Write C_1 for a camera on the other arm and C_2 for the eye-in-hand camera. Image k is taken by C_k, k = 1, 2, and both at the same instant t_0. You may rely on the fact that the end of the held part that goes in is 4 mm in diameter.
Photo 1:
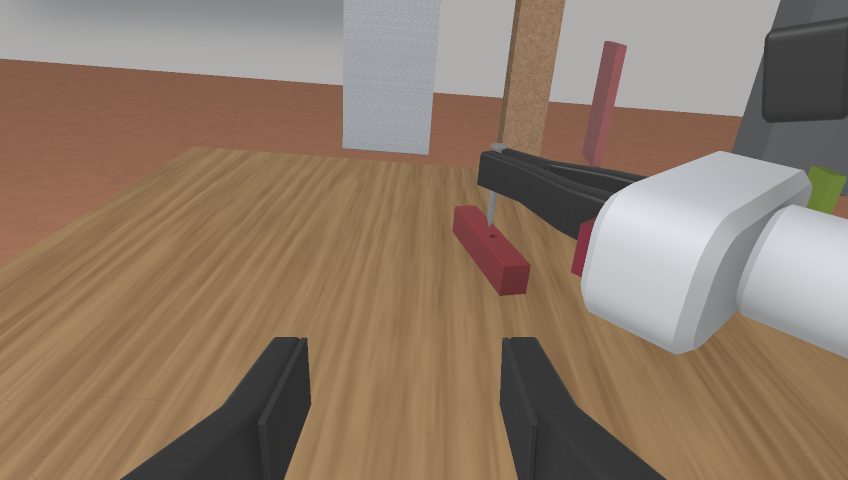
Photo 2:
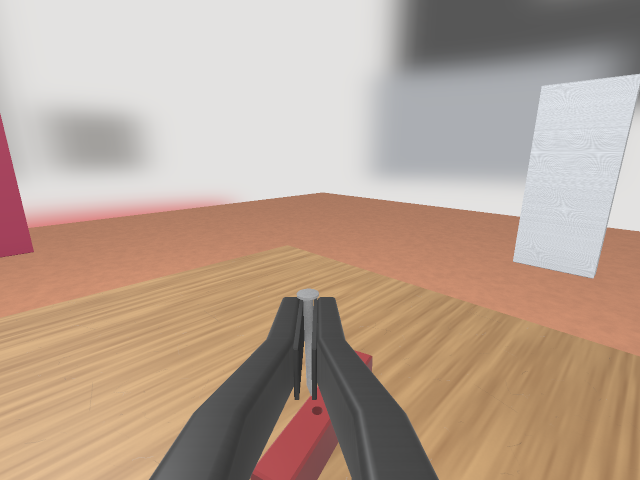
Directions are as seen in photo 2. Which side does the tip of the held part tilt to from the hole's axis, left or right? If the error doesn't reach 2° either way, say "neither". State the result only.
neither

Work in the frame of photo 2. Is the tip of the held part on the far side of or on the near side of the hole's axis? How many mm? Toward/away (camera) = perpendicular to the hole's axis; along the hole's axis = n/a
Far side, 2 mm

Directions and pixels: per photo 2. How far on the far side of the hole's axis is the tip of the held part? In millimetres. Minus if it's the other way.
2

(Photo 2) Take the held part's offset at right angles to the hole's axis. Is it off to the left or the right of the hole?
left

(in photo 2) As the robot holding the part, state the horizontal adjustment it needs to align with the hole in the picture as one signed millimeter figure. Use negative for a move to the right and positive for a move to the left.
-2 mm
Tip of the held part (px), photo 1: (489, 226)
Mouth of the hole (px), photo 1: (493, 236)
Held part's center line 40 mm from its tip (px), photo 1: (497, 161)
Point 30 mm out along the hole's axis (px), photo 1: (500, 188)
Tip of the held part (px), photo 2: (311, 395)
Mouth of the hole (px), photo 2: (317, 410)
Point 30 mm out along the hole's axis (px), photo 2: (317, 350)
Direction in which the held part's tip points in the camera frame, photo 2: [0.02, 0.97, 0.26]
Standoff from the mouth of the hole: 6 mm
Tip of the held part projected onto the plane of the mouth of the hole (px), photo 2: (311, 407)
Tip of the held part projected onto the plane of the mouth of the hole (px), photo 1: (488, 236)
